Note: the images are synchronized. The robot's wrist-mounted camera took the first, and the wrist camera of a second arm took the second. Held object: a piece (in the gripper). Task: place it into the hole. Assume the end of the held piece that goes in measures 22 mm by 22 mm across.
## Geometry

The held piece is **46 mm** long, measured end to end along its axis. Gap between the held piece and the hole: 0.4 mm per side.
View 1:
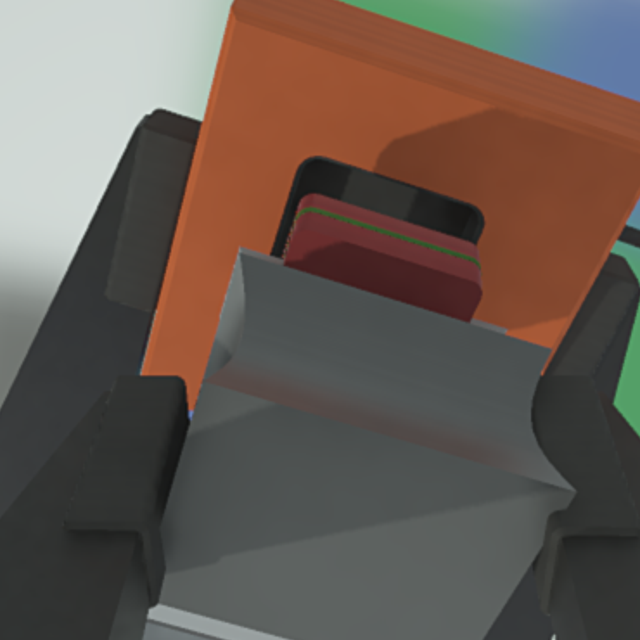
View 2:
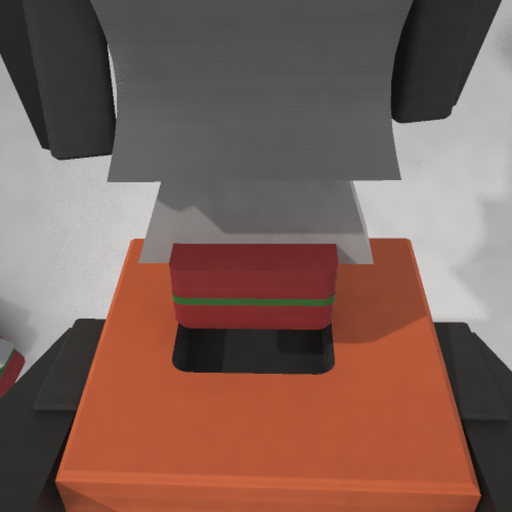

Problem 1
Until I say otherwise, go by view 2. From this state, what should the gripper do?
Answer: It's lined up and straight, so guide it straight in.
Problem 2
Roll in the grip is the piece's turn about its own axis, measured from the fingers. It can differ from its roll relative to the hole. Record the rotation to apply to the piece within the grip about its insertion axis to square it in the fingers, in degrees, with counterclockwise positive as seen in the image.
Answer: +18°
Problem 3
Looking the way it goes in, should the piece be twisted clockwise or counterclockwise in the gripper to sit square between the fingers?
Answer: It should be twisted counterclockwise in the gripper.
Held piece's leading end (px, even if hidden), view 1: (364, 292)
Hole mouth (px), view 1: (365, 265)
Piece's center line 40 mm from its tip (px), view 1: (345, 507)
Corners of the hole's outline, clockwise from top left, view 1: (306, 156), (484, 213), (418, 361), (257, 312)
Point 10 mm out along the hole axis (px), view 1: (362, 304)
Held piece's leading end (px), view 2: (254, 284)
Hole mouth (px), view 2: (254, 320)
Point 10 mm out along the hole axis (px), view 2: (253, 268)
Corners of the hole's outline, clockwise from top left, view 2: (190, 277), (323, 278), (330, 371), (174, 368)
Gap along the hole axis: 7.1 mm
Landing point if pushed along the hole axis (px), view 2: (255, 320)
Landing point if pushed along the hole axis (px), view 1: (366, 265)
